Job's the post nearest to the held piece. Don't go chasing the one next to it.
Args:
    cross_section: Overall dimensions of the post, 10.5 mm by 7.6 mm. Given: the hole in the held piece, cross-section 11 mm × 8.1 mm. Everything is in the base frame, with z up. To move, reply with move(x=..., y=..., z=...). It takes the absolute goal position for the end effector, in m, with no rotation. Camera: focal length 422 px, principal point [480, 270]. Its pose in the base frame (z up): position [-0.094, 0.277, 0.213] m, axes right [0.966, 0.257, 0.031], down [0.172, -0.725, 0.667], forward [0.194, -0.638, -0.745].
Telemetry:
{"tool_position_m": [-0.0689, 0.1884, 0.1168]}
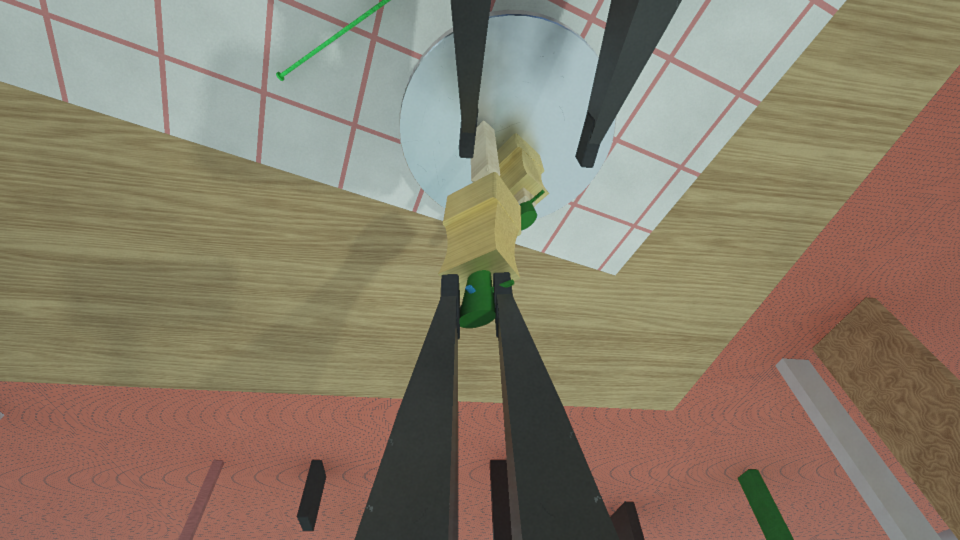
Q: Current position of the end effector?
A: [-0.0689, 0.1884, 0.1168]
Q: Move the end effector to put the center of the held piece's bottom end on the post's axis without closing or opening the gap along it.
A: move(x=-0.0673, y=0.1883, z=0.1168)
